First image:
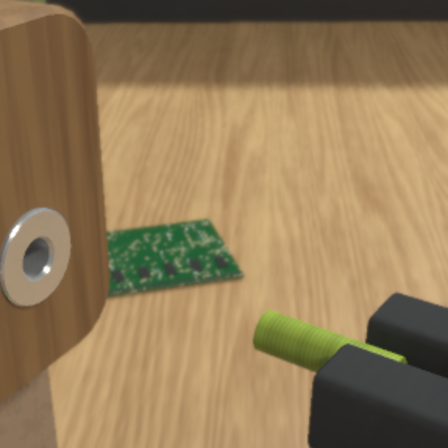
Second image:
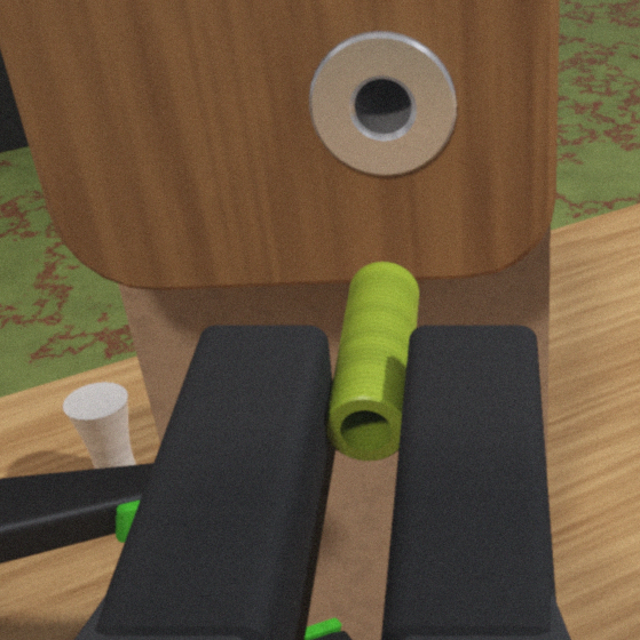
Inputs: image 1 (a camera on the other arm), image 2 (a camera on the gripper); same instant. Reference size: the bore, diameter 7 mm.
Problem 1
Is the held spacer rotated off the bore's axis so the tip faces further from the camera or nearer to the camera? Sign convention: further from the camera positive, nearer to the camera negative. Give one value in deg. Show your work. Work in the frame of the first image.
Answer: Tip at (264, 330)
10 mm back along its center line: (325, 352)
If it were straight, that would be at (326, 351)
The difference has a component of 0.7 px nearer to the camera
At about 2.21 px/mm, that's 0.7 / 2.21 = 0.3 mm
Its rear end leans asin(0.3 / 10) = 2° that way, so its tip points further from the camera
=> 2
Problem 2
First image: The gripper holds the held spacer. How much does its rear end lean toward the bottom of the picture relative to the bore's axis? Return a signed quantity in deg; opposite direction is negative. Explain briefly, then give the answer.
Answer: Tip at (264, 330)
10 mm back along its center line: (325, 352)
If it were straight, that would be at (326, 351)
The difference has a component of 1.2 px toward the bottom of the picture
At about 7.03 px/mm, that's 1.2 / 7.03 = 0.2 mm
Its rear end leans asin(0.2 / 10) = 1° that way, so its tip points toward the top of the picture
=> 1
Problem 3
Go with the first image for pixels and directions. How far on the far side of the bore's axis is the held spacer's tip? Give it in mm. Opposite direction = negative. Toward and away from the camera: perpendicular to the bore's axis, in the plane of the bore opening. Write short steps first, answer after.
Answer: The first image: tip at (264, 330), bore at (38, 258)
The second image: tip at (384, 292), bore at (382, 108)
Let g be the gap along the axis, d the offset away from the first image's camera, and s the offset downward in the first image
s ≈ -1.1 mm
In the first image it looks 35.0 mm out along the axis: 0.78 g + 0.63 d = 35.0
In the second image it looks 1.6 mm across the axis (right is positive): 0.88 d - 0.47 s = 1.6
Solving: g = 43.9 mm, d = 1.2 mm
=> 1.2
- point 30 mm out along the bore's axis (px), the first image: (180, 308)
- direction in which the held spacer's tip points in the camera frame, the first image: [-0.79, -0.27, 0.55]
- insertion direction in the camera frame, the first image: [-0.81, -0.26, 0.53]
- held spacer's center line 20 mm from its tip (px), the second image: (366, 425)
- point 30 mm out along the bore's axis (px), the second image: (372, 223)
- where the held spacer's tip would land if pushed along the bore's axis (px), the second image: (396, 107)
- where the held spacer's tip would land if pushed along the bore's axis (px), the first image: (45, 254)
